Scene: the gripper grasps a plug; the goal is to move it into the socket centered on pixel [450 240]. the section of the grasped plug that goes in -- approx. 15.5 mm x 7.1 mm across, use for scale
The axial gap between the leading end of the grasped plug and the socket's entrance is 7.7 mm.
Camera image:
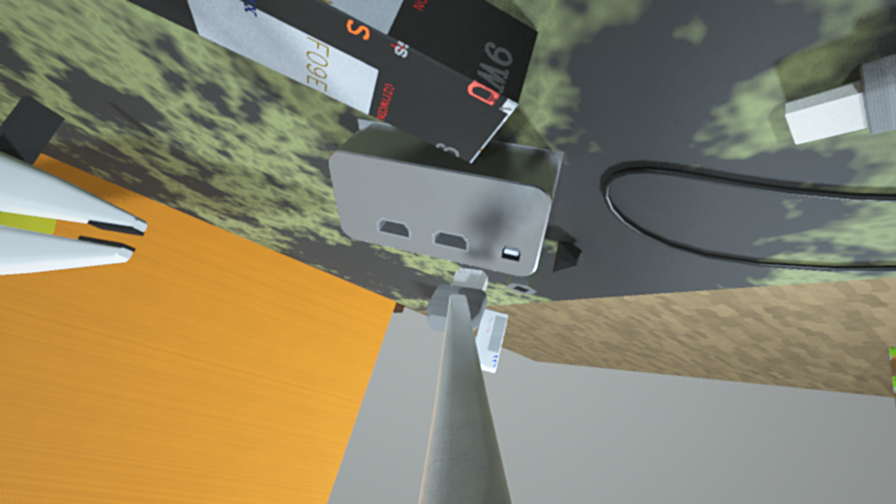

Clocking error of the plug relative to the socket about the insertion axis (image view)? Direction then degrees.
CCW 8 deg

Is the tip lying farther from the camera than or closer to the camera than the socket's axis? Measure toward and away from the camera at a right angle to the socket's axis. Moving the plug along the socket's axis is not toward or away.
Farther

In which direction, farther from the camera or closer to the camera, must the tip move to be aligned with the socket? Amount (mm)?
8.0 mm closer

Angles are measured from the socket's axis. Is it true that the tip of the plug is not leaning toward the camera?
Yes
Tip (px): (471, 275)
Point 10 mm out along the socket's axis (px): (444, 253)
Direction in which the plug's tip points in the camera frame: [0.28, -0.50, 0.82]
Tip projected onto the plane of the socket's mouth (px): (475, 265)
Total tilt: 9 deg
